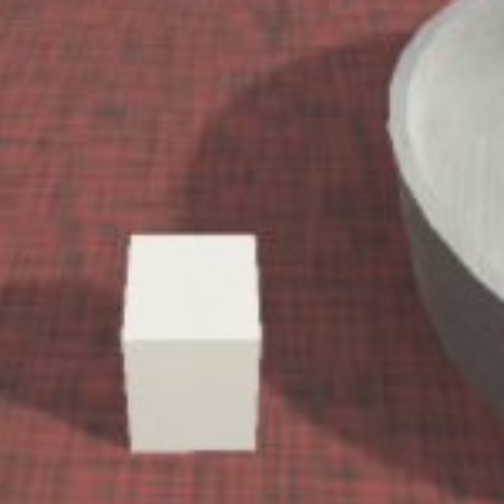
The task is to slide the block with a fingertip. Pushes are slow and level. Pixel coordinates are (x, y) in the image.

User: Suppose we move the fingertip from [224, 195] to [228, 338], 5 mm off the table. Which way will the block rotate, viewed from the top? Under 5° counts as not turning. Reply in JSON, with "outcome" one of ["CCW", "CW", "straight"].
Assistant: {"outcome": "CW"}
